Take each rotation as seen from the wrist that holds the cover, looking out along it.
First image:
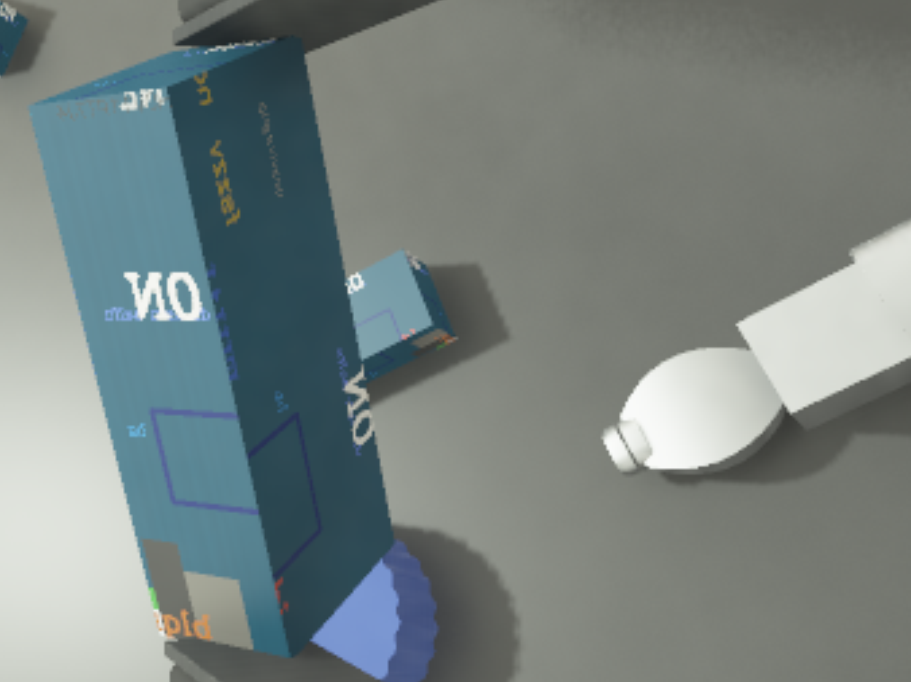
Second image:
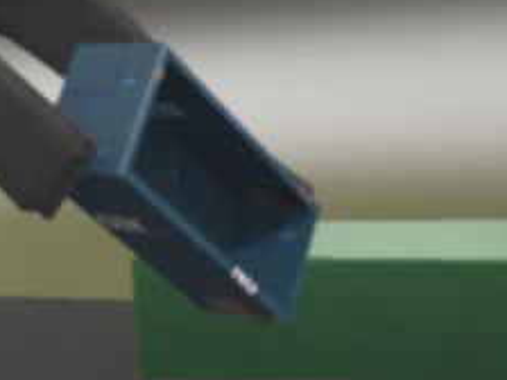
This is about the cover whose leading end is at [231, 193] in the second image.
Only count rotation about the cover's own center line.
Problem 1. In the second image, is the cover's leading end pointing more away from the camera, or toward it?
toward
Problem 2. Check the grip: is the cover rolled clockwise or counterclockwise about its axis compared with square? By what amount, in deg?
21° counterclockwise
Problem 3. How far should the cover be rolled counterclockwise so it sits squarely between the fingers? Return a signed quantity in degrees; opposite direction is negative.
-21
